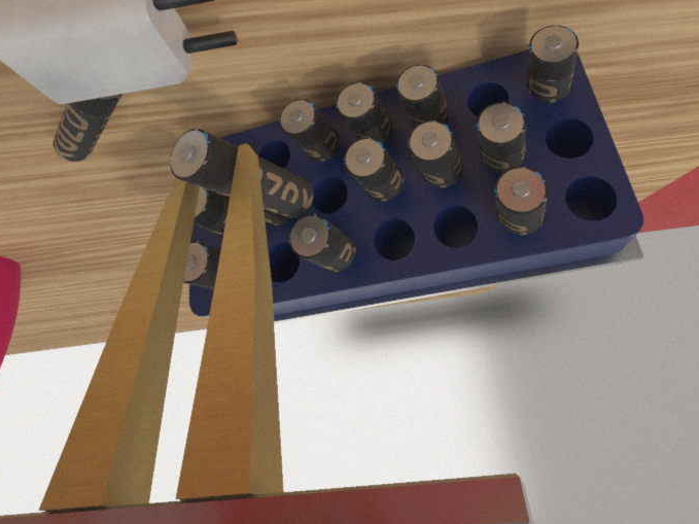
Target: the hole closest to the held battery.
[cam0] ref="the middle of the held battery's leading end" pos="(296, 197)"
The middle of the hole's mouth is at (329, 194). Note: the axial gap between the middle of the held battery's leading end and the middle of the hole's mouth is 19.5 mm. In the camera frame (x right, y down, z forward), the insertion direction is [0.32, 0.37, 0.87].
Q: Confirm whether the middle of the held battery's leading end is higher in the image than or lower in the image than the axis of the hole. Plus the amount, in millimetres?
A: 6.3 mm lower

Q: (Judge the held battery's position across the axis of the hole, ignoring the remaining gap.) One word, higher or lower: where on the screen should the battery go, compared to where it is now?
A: higher

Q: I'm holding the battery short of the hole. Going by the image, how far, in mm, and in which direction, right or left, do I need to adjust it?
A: 5.0 mm, right

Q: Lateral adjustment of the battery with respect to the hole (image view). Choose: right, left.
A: Right

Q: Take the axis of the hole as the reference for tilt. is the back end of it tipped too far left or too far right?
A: left

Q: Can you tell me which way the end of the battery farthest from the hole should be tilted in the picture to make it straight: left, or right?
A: Right

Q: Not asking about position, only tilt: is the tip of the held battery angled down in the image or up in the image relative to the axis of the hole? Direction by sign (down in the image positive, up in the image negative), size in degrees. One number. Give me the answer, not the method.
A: -2
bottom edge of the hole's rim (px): (328, 213)
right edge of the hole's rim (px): (347, 192)
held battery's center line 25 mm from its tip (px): (249, 178)
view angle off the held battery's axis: 37 degrees
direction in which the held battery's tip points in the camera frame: [0.49, 0.31, 0.82]
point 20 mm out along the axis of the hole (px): (309, 178)
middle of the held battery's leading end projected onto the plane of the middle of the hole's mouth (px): (316, 212)
